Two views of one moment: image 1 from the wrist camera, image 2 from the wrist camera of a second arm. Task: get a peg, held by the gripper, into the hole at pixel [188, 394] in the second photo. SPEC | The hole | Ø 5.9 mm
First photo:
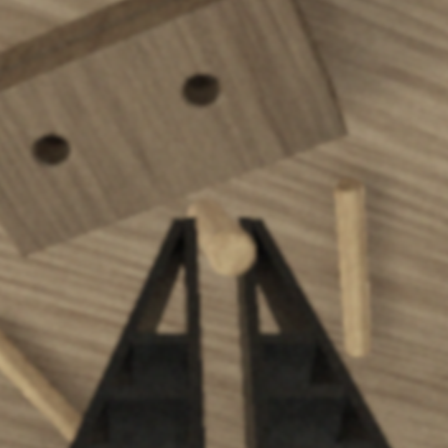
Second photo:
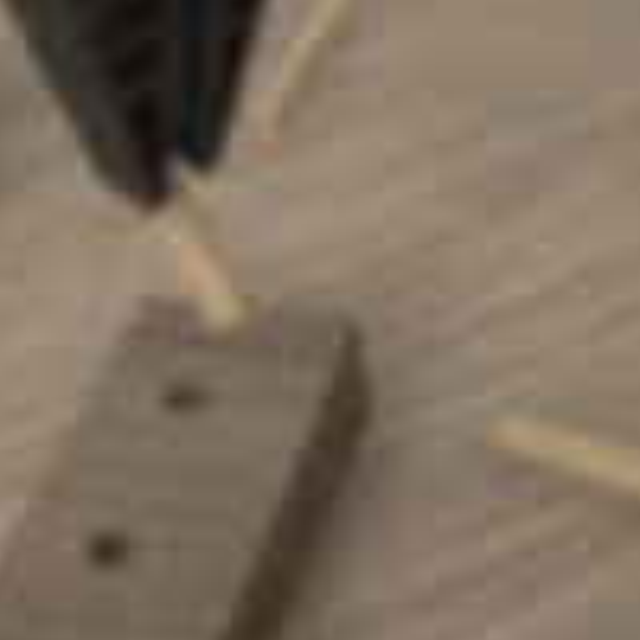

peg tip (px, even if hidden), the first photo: (205, 215)
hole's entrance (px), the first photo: (202, 91)
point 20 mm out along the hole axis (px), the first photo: (208, 162)
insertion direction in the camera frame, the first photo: [-0.01, -0.56, 0.83]
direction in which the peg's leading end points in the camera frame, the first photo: [-0.03, -0.08, 1.00]
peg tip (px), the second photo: (233, 319)
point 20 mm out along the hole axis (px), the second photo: (162, 266)
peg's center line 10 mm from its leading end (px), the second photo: (193, 244)
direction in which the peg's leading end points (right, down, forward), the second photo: [0.45, 0.87, 0.22]
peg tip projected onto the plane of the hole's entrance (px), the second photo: (254, 429)
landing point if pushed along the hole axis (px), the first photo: (200, 152)
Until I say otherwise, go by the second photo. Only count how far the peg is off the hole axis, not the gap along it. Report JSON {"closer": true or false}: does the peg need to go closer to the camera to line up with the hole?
{"closer": false}
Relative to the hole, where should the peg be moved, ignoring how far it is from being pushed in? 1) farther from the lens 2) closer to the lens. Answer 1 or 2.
1
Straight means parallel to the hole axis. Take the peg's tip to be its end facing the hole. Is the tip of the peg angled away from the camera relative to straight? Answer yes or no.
no
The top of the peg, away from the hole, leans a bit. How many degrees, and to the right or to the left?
17° to the left
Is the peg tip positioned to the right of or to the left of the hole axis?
right
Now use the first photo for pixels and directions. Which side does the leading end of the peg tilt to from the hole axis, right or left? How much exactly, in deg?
left, 4°
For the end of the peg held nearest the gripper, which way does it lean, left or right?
right
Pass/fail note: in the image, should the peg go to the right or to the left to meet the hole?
To the right
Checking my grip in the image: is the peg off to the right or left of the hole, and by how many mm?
Left, 1 mm
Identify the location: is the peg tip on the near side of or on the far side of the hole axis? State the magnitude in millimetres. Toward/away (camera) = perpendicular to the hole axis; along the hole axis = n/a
far side, 11 mm
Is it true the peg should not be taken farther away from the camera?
Yes
